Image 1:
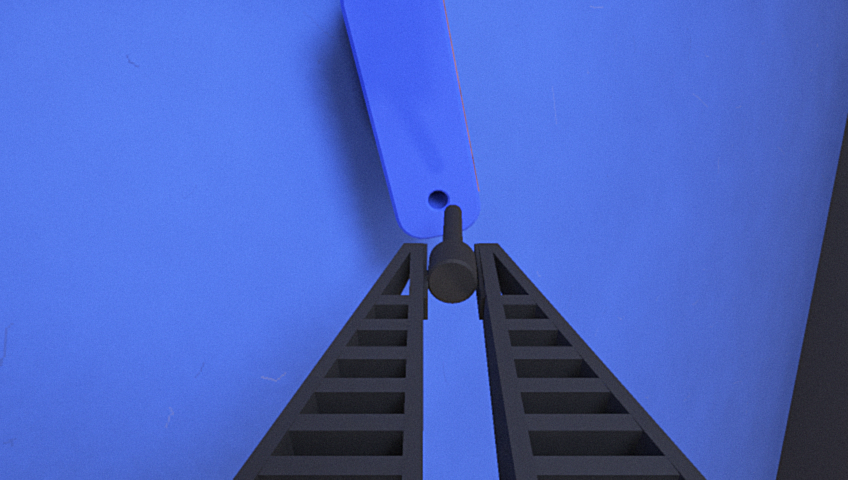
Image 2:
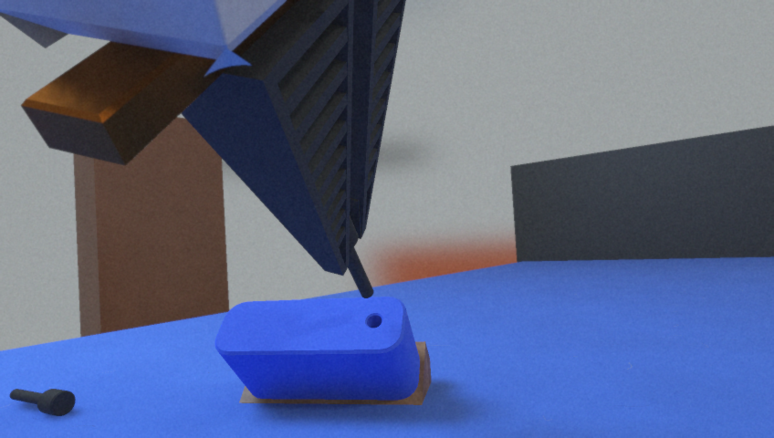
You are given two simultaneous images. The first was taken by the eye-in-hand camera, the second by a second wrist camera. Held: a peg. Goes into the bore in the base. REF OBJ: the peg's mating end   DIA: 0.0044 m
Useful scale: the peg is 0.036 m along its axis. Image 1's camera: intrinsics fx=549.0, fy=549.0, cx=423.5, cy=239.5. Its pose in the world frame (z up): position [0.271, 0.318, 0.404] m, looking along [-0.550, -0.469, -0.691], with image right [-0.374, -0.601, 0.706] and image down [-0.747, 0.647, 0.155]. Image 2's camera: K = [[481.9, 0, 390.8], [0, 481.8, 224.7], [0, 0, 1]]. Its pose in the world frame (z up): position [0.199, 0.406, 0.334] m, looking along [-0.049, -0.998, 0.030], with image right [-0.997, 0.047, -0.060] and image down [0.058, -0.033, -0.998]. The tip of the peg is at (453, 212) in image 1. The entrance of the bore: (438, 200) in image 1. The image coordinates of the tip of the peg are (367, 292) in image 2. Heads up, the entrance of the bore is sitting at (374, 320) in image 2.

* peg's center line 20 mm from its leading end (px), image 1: (452, 246)
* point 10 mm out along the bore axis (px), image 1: (439, 215)
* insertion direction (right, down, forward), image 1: [-0.02, -0.42, 0.91]
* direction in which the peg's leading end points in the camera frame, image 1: [0.05, -0.40, 0.92]
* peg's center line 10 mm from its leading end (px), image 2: (358, 274)
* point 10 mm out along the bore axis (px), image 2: (367, 302)
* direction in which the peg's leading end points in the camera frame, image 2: [0.23, 0.67, 0.71]
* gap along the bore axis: 11 mm
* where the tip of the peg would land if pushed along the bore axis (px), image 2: (374, 312)
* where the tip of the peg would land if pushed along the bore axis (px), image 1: (450, 196)
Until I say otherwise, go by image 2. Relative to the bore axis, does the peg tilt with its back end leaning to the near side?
yes
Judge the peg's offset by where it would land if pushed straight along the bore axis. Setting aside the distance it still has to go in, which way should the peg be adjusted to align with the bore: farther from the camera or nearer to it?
Nearer
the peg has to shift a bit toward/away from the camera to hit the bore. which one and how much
toward, 3 mm
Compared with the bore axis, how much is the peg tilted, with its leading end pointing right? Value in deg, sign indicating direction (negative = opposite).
3.4
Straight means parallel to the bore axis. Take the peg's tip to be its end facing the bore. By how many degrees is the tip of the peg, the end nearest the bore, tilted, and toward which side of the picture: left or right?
3.4° to the right
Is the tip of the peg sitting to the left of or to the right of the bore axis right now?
right
